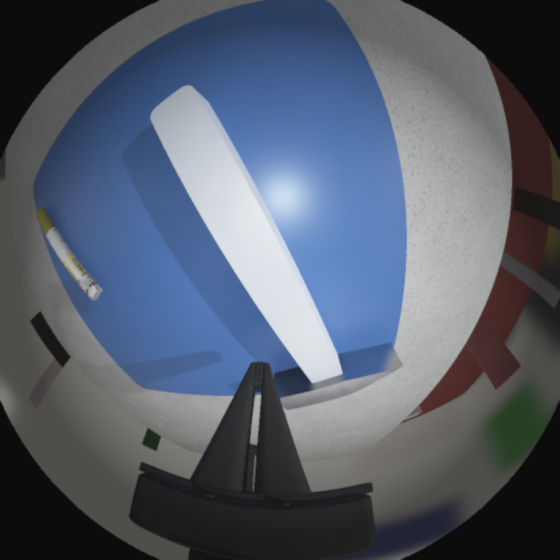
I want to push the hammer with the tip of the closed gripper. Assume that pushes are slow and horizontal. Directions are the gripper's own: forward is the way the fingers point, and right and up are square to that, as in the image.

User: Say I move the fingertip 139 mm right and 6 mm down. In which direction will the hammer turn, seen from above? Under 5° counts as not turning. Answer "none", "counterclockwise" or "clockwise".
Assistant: none

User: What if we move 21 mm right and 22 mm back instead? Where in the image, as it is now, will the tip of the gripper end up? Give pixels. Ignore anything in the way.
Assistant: [290, 393]

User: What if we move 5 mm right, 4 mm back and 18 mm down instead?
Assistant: [268, 384]

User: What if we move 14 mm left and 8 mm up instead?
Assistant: [240, 359]
